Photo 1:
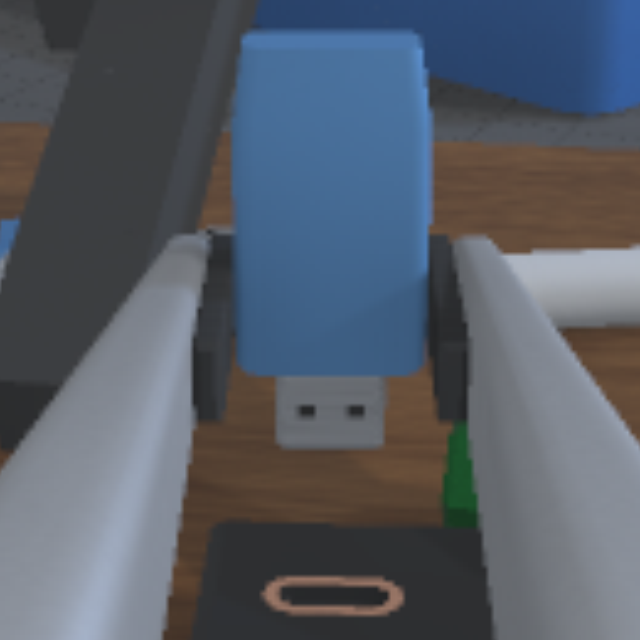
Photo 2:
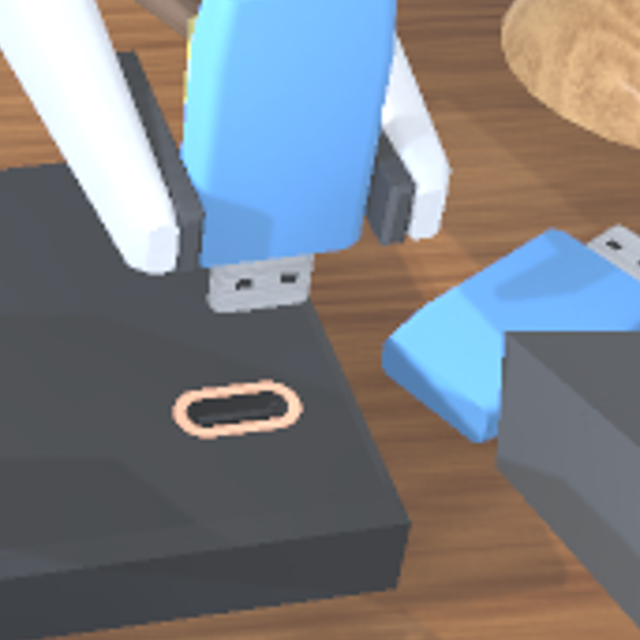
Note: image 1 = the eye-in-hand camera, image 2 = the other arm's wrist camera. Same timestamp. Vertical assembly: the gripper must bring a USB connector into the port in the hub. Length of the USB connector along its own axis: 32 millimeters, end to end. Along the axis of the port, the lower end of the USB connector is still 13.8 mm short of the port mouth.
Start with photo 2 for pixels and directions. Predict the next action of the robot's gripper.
Shift the USB connector 0.7 mm to the left. Then slide it straight in.
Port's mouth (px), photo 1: (333, 595)
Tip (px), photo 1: (330, 443)
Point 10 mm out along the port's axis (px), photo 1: (335, 489)
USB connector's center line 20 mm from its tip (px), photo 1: (331, 199)
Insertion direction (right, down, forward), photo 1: [0.00, 0.95, 0.33]
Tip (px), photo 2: (257, 299)
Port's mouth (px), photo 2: (237, 409)
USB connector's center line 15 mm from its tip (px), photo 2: (277, 159)
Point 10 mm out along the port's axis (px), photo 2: (246, 328)
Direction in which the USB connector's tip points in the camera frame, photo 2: [0.02, 0.79, 0.62]
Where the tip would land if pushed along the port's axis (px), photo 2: (244, 413)
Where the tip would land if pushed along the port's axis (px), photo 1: (327, 591)
